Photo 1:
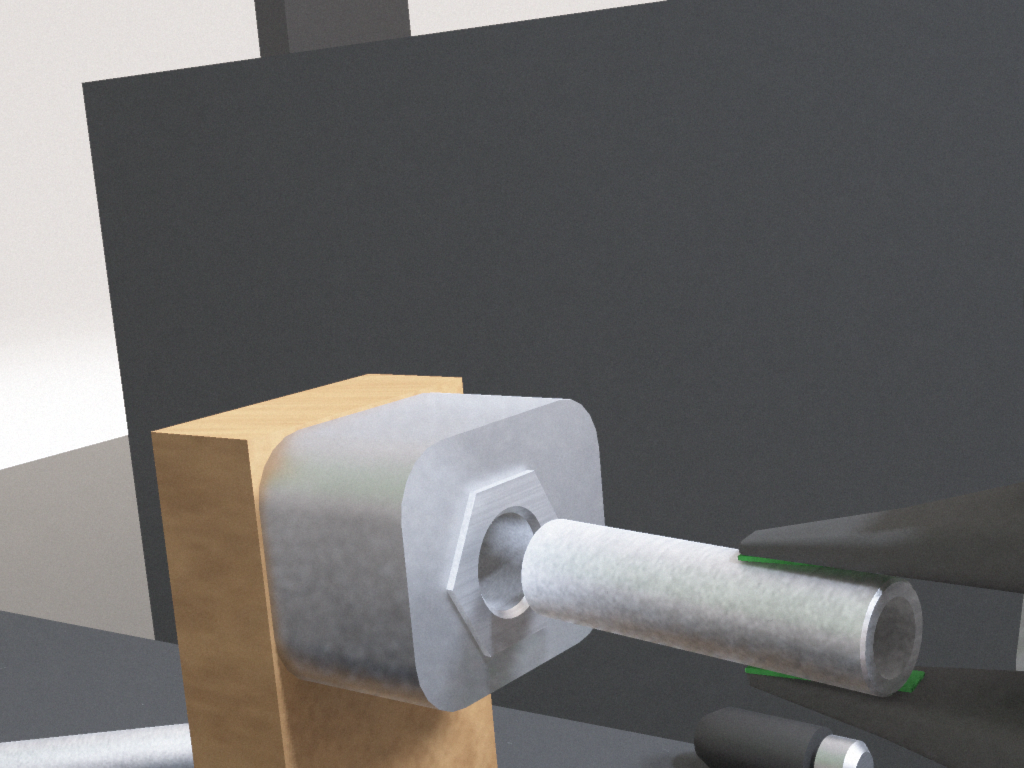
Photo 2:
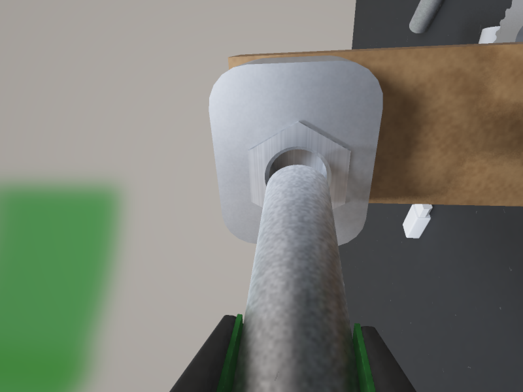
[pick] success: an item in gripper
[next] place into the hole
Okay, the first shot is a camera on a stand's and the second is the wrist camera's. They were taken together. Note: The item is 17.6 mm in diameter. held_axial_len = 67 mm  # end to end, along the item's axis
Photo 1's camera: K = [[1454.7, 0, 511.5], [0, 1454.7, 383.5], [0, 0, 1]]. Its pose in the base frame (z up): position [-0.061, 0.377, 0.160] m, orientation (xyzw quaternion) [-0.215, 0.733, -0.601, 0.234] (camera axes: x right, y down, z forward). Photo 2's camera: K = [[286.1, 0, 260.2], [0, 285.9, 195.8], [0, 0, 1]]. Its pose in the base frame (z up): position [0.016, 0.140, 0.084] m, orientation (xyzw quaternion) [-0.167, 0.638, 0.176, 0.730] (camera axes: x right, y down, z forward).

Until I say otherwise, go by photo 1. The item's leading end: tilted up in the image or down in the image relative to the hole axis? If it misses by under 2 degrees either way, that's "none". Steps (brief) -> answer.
Leading end at (555,568)
50 mm back along its center line: (795,617)
If it were straight, that would be at (815,603)
The difference has a component of 16.6 px down in the image
At about 6.49 px/mm, that's 16.6 / 6.49 = 2.6 mm
Its back end leans asin(2.6 / 50) = 3° that way, so its leading end points up in the image
Final answer: up
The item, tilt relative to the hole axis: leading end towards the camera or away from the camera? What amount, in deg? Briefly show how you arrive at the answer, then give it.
Leading end at (555,568)
50 mm back along its center line: (795,617)
If it were straight, that would be at (815,603)
The difference has a component of 15.8 px towards the camera
At about 2.78 px/mm, that's 15.8 / 2.78 = 5.7 mm
Its back end leans asin(5.7 / 50) = 7° that way, so its leading end points away from the camera
Final answer: 7 degrees away
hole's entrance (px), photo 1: (512,562)
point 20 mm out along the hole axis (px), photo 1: (605,574)
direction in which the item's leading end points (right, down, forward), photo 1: [-0.72, -0.06, 0.69]
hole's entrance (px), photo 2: (297,178)
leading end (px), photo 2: (297,192)
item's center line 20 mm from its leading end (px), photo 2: (296,242)
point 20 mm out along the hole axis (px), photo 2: (296,211)
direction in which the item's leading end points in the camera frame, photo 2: [0.11, -0.58, 0.81]
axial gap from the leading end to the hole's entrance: 9.5 mm
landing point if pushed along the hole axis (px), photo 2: (297,178)
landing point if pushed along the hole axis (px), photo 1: (512,562)
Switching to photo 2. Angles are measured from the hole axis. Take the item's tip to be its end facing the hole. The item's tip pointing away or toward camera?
toward
